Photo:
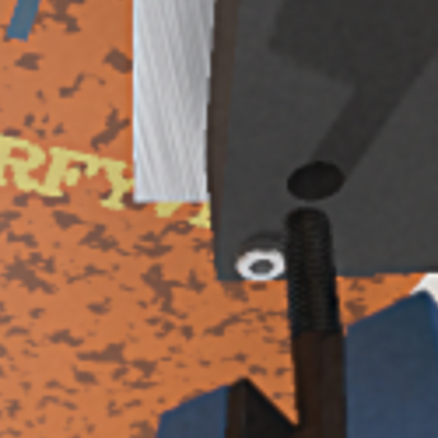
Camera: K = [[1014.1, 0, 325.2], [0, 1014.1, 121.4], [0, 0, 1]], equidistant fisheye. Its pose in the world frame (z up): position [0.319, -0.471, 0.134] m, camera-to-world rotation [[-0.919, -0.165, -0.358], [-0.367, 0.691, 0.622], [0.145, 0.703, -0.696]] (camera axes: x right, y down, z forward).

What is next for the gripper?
Swing the grasped screw's rear end 3.2° right and 3.9° to the far side, pivoting on its tip. Move the grasped screw 2.0 mm right and 3.7 mm to the near side. Then push it straight in.
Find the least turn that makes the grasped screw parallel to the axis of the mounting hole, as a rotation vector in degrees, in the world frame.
[-2, -5, 0]
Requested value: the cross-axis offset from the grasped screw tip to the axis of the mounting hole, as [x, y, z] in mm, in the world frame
[-0.1, -4.2, 0.0]
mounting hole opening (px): [315, 181]
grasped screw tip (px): [305, 221]
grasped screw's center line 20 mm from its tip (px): [318, 358]
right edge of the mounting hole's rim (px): [344, 176]
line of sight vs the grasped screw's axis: 47.5°
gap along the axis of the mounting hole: 2.8 mm
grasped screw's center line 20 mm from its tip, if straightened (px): [330, 363]
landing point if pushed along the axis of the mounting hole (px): [302, 204]
